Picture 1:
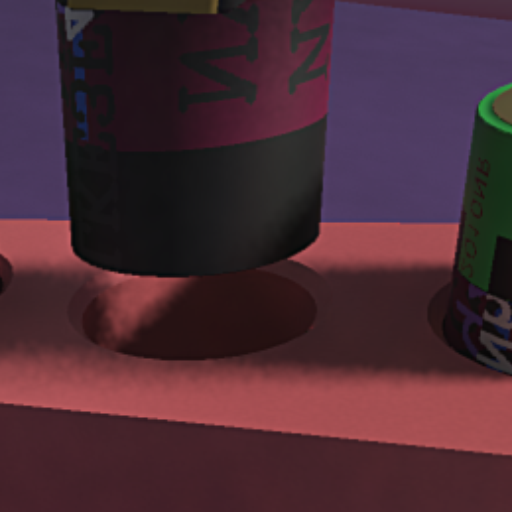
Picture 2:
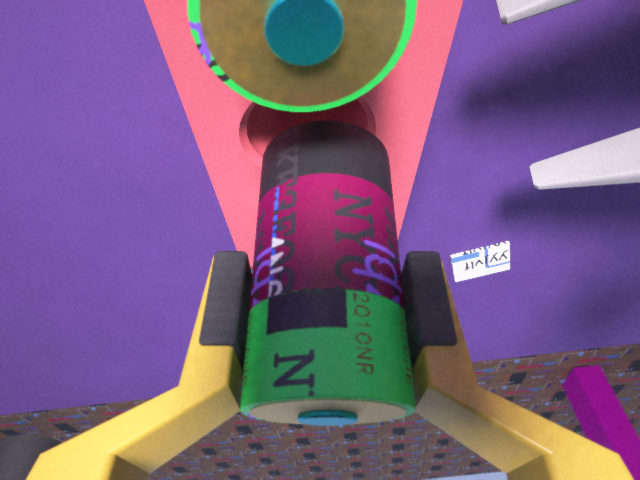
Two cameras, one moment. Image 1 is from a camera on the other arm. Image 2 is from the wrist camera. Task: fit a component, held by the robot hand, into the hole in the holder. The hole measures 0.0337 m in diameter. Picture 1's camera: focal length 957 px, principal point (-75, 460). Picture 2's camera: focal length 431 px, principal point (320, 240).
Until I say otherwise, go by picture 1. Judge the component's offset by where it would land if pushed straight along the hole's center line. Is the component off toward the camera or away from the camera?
toward the camera
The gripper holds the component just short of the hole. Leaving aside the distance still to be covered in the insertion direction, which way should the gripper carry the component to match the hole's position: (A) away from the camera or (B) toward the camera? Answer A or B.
A
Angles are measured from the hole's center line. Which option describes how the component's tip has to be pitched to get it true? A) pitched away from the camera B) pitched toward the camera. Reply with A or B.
A
